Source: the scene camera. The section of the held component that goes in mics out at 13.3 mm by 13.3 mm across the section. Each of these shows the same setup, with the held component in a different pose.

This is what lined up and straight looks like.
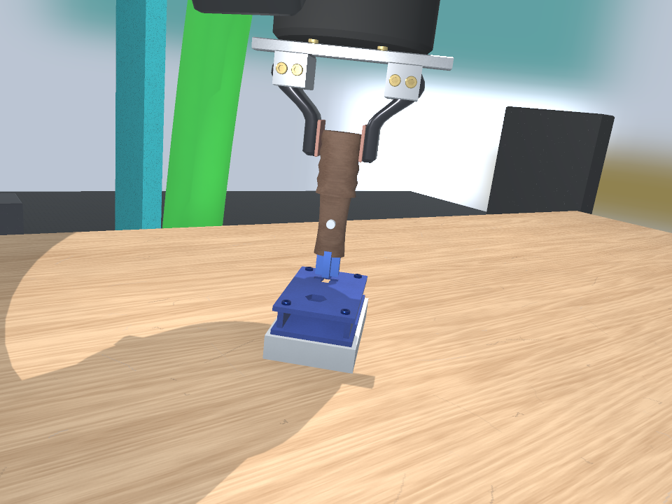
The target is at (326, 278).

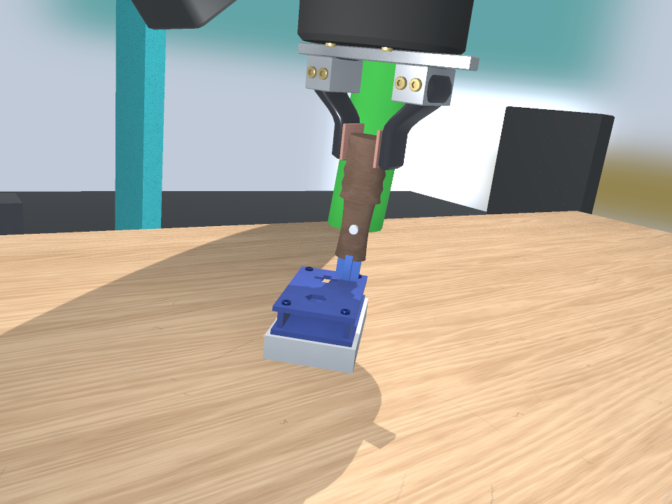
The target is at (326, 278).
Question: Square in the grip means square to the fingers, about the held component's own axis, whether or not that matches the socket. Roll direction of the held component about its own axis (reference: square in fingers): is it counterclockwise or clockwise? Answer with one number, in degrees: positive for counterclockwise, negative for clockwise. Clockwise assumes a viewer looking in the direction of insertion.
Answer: 31
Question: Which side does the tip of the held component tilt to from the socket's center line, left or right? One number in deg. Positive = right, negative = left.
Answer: -2
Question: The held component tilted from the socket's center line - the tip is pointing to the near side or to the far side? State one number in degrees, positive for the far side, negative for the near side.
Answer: 8
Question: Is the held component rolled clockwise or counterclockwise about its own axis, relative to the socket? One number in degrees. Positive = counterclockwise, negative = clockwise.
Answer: -1
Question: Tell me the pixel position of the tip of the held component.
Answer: (347, 276)
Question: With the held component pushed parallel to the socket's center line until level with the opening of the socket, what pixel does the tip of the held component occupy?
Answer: (346, 280)

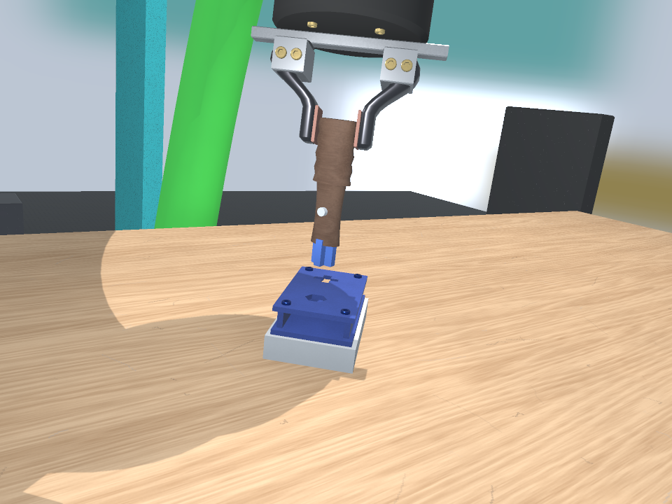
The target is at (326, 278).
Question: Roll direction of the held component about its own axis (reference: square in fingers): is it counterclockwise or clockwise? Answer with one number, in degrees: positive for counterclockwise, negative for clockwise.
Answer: -23
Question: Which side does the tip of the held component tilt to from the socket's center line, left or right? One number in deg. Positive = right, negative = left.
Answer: 0
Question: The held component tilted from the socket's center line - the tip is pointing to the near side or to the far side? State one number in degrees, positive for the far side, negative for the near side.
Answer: 0
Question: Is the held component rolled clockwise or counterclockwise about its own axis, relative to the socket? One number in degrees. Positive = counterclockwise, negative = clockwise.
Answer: -23
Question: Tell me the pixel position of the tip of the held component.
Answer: (322, 263)
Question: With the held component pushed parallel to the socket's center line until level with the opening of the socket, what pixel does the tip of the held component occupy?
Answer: (321, 278)

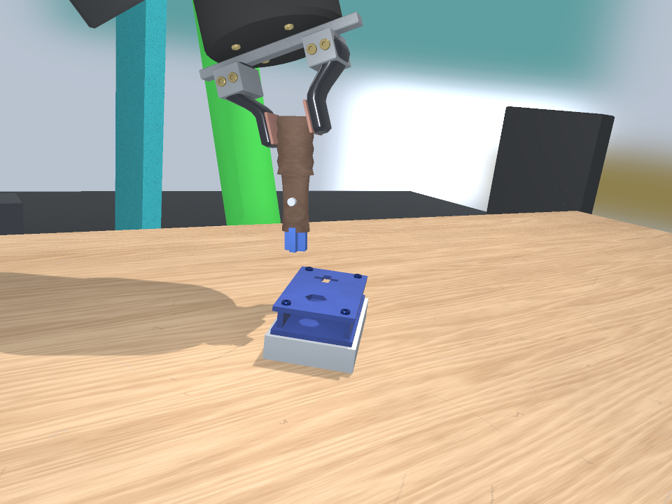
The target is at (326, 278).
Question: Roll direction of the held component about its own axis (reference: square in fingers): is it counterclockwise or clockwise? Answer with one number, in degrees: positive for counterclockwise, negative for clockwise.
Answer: 3
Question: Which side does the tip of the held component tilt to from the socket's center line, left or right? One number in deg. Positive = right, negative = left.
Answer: 6
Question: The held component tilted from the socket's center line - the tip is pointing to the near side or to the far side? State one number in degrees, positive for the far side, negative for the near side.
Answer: -1
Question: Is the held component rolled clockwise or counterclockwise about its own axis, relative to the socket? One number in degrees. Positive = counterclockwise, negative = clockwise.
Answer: -8
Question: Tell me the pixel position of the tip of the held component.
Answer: (295, 250)
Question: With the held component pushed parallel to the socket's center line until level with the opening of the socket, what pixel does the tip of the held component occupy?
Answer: (294, 261)

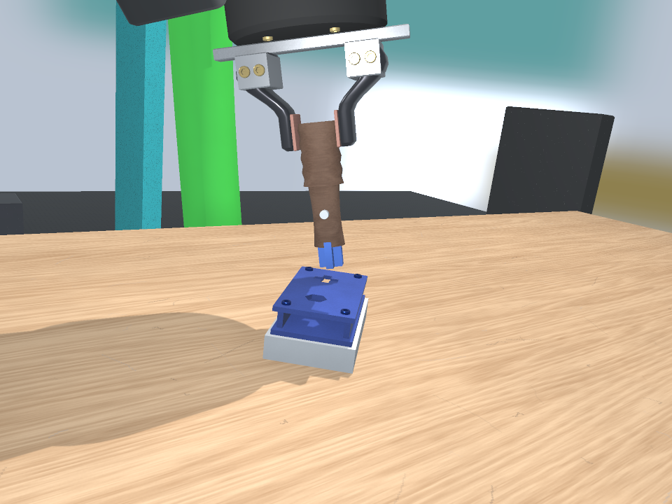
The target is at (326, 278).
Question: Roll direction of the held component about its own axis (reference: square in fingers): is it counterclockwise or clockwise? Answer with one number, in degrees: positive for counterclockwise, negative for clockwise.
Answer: 1
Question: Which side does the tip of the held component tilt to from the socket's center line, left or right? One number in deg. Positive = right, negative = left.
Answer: 12
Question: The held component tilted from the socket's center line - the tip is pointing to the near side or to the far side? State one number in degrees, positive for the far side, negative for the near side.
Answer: -2
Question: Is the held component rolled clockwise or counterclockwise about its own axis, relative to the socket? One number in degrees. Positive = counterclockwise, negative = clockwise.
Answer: -1
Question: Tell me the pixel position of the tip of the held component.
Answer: (331, 265)
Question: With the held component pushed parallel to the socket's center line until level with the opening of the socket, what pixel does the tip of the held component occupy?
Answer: (330, 278)

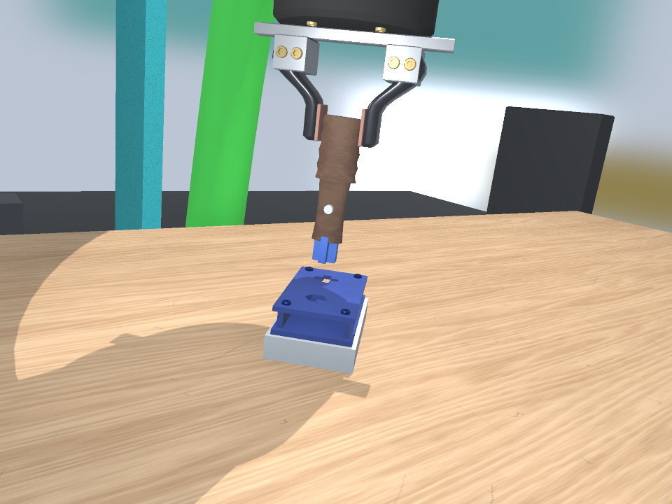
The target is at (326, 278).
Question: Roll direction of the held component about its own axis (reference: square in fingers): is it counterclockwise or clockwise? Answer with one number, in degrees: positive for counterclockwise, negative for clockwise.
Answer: 0
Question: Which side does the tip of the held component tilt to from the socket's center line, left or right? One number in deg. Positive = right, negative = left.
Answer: -2
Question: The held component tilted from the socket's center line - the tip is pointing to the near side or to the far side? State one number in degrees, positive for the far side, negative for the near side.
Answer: 0
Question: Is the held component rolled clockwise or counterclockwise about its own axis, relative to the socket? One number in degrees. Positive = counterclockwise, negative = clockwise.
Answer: -5
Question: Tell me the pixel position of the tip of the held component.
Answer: (324, 260)
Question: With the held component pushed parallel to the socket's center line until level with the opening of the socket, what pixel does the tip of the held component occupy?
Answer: (322, 277)
